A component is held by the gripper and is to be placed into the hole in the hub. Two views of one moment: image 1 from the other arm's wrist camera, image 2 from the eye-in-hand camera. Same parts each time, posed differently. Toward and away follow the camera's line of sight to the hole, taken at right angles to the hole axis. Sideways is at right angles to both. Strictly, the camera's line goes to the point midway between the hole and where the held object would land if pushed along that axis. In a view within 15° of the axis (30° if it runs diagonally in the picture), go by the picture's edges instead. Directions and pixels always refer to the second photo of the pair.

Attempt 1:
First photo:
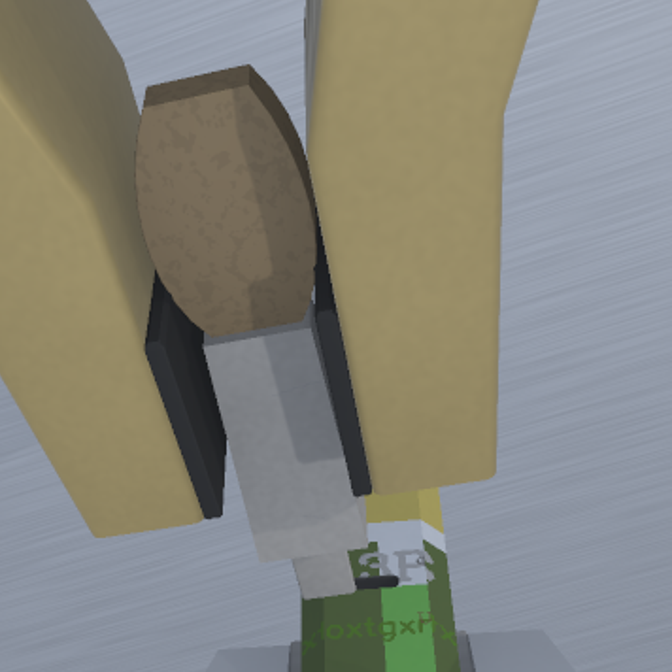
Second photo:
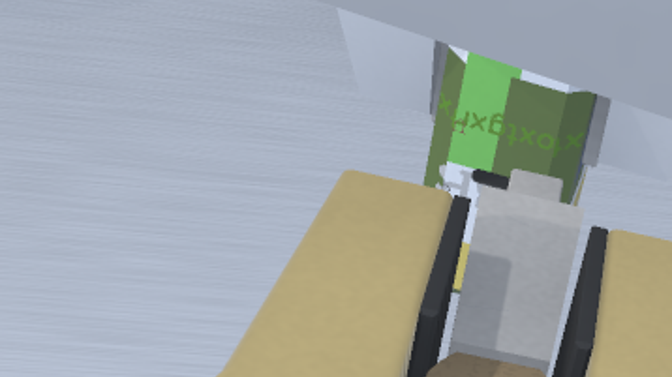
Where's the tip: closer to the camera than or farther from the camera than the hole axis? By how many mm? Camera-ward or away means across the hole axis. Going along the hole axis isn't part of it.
3.7 mm closer
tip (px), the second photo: (537,177)

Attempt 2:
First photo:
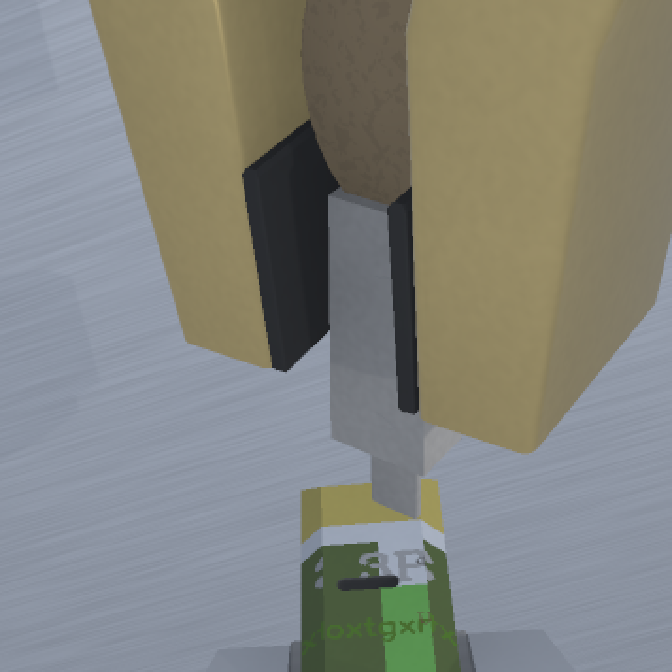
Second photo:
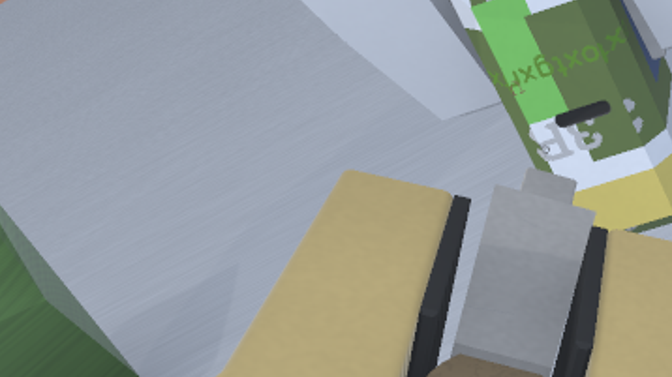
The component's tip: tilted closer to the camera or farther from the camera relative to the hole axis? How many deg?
1° closer
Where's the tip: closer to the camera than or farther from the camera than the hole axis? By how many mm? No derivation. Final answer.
2.8 mm farther
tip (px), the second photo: (551,176)

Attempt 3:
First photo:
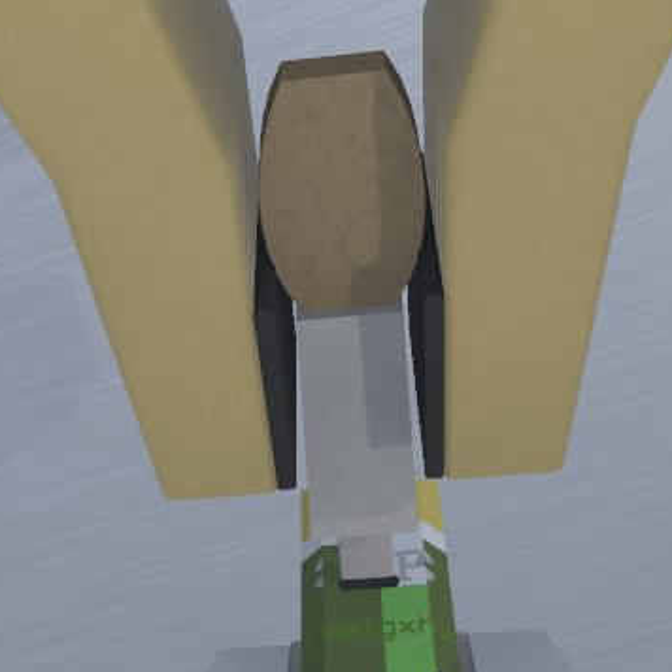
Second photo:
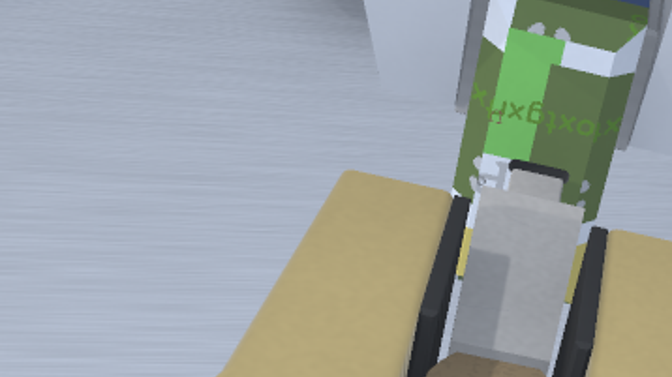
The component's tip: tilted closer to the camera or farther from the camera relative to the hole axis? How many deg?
0°
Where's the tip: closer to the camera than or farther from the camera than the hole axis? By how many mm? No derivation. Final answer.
0.0 mm
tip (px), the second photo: (537,177)
